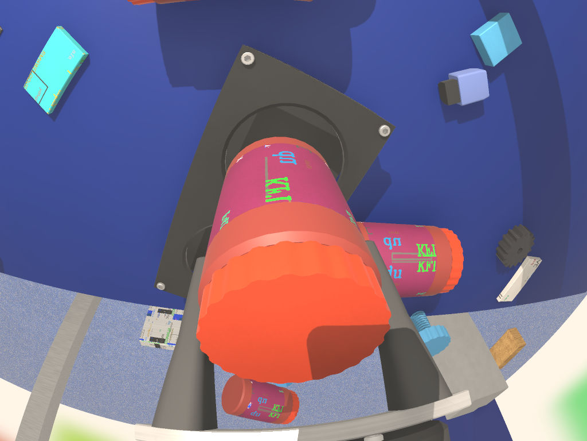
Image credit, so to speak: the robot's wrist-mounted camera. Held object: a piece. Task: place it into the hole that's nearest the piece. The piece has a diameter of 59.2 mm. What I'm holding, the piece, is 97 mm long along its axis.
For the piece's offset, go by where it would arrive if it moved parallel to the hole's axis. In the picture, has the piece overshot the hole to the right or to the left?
It has overshot to the left.
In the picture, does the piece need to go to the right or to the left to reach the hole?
It needs to go to the right.
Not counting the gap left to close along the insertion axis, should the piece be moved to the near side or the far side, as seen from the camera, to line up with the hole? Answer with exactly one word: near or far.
near
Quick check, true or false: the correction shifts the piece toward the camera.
True
